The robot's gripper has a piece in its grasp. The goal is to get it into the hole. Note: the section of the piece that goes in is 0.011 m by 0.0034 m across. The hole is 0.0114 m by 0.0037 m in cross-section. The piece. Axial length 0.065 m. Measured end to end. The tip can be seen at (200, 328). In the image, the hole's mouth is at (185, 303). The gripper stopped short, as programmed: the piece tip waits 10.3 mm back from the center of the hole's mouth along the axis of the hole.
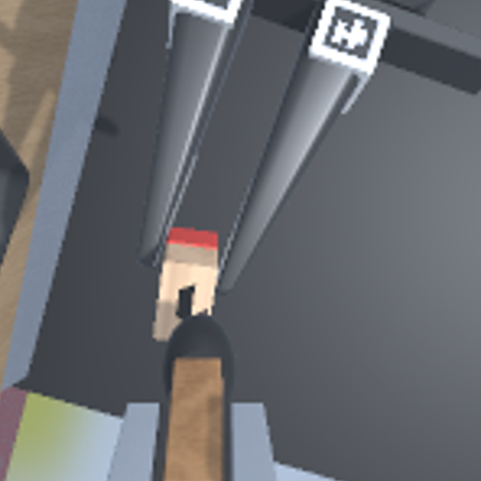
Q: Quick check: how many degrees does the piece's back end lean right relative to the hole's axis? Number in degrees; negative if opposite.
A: 0
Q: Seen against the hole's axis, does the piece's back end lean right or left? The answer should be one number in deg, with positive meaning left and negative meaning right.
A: 0
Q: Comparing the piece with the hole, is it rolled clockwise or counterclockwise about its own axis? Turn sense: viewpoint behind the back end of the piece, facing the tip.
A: counterclockwise
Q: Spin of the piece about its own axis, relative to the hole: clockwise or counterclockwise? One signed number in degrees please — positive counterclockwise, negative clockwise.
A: 8
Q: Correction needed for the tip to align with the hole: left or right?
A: left
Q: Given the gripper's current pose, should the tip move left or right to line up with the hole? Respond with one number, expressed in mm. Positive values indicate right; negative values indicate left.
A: -4
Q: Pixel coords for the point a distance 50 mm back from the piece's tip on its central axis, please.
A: (195, 461)
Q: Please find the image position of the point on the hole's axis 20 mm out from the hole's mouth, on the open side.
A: (181, 344)
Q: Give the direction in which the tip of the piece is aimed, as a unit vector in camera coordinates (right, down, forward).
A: [0.00, -0.33, 0.94]
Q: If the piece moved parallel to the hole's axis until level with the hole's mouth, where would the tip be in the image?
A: (201, 308)
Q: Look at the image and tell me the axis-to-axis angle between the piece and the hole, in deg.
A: 0°
